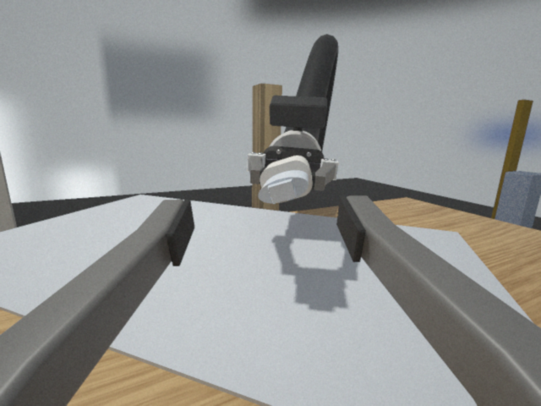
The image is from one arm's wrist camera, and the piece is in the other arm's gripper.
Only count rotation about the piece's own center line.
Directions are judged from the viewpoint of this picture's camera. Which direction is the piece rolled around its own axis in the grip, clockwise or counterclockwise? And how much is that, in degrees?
Counterclockwise, 22.2°
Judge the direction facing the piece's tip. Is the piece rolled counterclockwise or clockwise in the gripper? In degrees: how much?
Counterclockwise, 22.2°
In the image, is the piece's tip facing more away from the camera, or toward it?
Toward
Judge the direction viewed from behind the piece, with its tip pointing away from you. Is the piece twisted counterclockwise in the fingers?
No
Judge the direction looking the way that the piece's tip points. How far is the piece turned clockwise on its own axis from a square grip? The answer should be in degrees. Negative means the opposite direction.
22.2
